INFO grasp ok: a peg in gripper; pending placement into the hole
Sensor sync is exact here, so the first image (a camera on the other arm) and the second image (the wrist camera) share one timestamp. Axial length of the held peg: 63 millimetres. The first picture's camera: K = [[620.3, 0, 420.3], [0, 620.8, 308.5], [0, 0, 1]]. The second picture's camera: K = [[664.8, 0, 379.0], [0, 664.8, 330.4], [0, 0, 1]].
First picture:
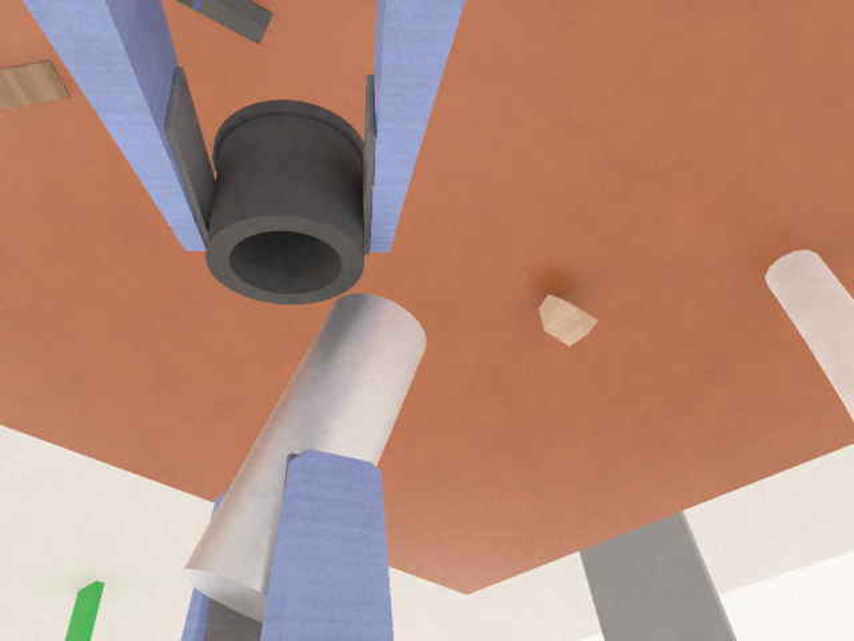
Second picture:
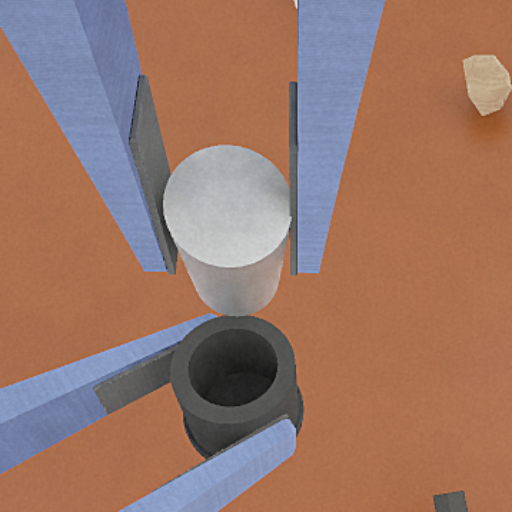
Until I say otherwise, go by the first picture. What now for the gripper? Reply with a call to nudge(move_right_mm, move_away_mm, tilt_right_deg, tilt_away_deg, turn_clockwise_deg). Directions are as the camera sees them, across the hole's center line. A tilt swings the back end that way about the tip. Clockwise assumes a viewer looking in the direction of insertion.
nudge(-20.7, -13.4, 23, 8, 0)
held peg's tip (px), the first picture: (378, 329)
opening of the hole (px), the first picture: (286, 264)
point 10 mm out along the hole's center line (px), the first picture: (284, 303)
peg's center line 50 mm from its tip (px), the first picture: (281, 528)
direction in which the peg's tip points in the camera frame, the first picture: [0.32, -0.71, 0.62]
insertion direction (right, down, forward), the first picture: [-0.06, -0.86, 0.51]
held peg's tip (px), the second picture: (236, 274)
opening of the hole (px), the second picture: (233, 366)
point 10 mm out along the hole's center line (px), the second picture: (228, 348)
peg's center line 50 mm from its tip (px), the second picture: (231, 225)
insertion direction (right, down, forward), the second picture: [-0.07, 0.51, 0.86]
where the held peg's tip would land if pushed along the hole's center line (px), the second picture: (240, 291)
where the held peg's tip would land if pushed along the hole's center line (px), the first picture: (377, 298)
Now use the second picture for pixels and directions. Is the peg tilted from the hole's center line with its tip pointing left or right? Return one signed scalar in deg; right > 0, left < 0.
0
